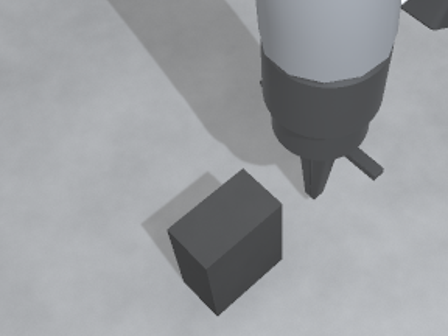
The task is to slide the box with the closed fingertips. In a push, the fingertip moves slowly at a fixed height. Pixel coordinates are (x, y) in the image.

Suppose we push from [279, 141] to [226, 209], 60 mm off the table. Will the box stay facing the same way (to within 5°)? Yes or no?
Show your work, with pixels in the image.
In the image, it goes mostly down.
The center of mass is at [229, 245]. Projected to the push's height, it's at [227, 233].
The push's line passes left of the center of mass.
Pushing down, left of the center of mass, turns it counterclockwise.
Answer: No
